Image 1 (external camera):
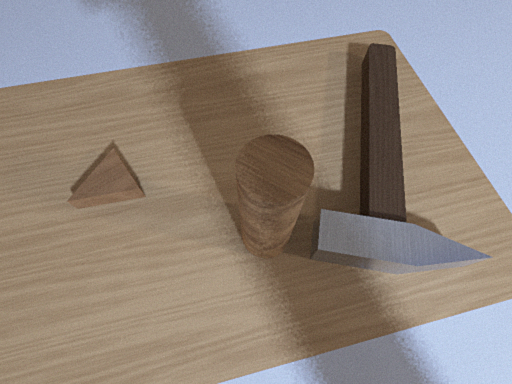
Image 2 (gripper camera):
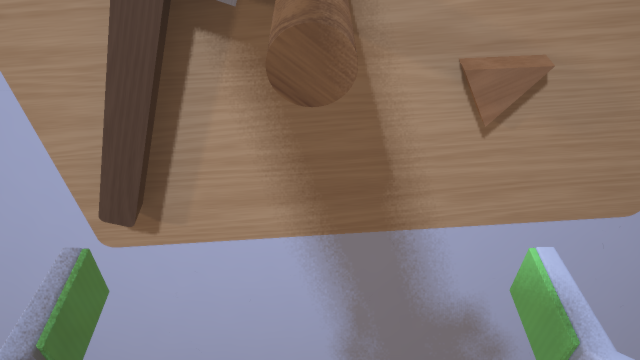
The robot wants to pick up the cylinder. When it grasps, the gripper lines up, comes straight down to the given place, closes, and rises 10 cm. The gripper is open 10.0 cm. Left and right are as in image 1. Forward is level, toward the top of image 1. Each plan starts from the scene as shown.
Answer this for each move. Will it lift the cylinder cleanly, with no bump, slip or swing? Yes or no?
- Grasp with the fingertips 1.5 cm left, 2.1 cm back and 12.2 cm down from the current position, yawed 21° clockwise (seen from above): No
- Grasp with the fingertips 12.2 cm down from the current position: Yes
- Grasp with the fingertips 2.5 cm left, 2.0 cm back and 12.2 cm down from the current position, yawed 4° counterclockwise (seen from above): No
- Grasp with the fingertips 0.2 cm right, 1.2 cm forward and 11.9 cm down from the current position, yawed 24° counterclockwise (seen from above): Yes
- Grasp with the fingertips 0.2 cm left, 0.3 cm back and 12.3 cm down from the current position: Yes
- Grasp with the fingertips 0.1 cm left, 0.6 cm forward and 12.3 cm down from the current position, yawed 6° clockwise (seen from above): Yes
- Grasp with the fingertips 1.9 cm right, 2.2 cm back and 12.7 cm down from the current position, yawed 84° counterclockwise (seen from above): No
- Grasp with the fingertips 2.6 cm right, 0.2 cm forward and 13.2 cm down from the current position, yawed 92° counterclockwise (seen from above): No
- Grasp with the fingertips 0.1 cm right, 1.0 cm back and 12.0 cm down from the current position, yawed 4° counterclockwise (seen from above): Yes
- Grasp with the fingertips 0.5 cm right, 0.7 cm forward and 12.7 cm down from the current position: Yes
